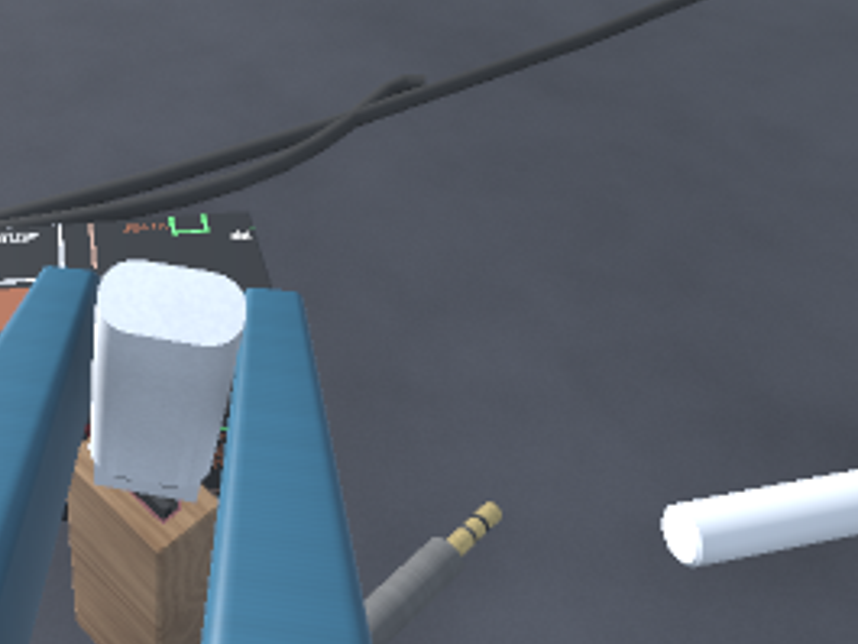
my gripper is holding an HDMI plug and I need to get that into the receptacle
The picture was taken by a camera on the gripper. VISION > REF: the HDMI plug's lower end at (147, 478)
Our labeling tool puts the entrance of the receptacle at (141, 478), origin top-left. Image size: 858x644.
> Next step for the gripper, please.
Swing the HDMI plug's upper end 3° left and 14° to the far side, pivoting on its tip. Twist it 39° clockwise, as seen from its upper end. Move the HDMI plug 0.9 mm left and 2.2 mm to the far side. Then guide it straight in.
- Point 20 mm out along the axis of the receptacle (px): (140, 379)
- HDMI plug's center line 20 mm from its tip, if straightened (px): (146, 376)
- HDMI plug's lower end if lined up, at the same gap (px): (141, 465)
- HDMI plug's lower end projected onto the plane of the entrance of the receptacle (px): (147, 492)
